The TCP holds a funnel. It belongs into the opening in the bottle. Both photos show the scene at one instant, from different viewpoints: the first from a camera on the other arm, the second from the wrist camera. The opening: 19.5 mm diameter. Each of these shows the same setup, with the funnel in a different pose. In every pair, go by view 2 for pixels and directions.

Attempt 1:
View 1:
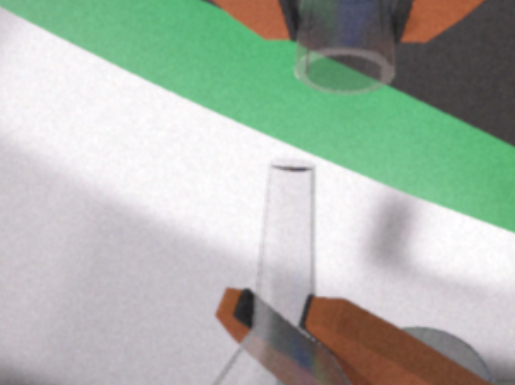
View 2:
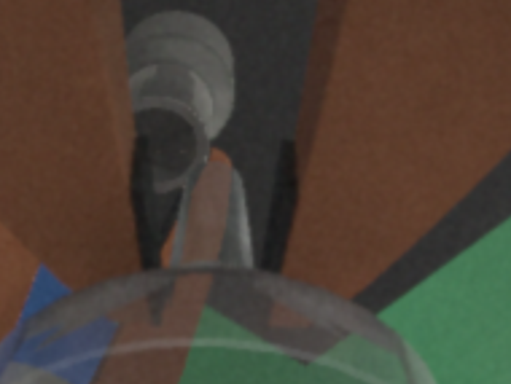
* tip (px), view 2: (213, 186)

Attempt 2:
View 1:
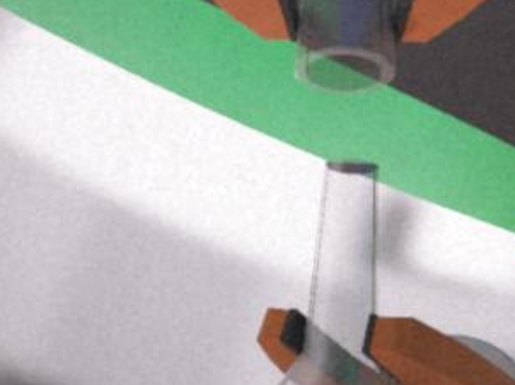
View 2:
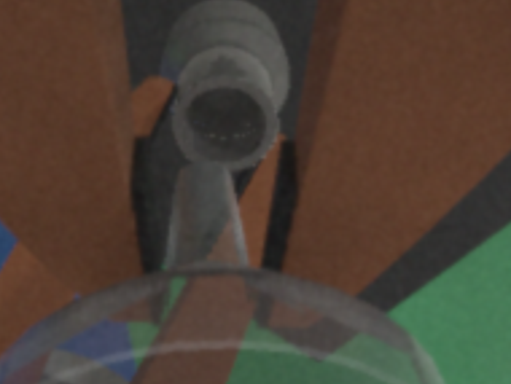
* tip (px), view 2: (204, 185)
